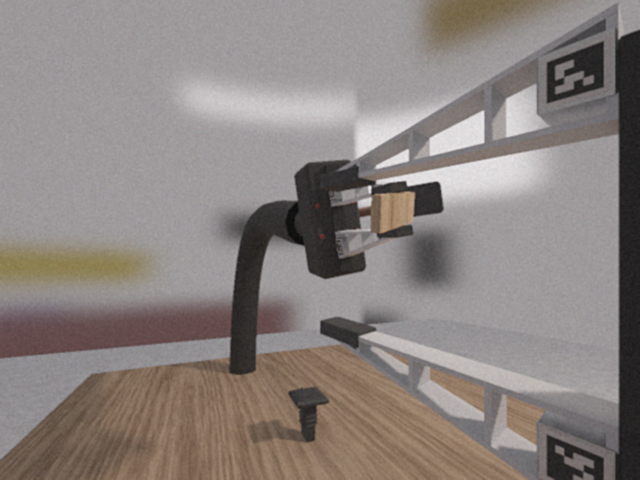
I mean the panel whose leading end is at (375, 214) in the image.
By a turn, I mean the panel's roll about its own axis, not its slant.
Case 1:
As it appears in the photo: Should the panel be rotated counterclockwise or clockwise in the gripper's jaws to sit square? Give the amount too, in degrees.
11° counterclockwise

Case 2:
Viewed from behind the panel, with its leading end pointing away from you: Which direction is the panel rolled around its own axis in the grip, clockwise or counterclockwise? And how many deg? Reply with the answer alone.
11° counterclockwise

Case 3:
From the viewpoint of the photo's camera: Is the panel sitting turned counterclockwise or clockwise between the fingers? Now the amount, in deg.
11° clockwise
